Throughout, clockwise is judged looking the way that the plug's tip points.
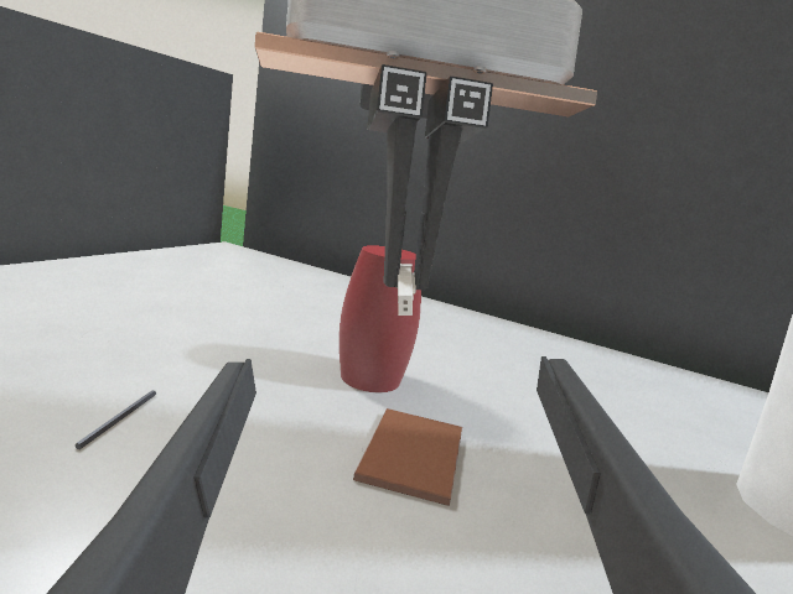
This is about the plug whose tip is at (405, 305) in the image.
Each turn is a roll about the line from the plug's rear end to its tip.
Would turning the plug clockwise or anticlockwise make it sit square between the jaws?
anticlockwise
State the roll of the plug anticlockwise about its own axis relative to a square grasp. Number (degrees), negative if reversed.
-8
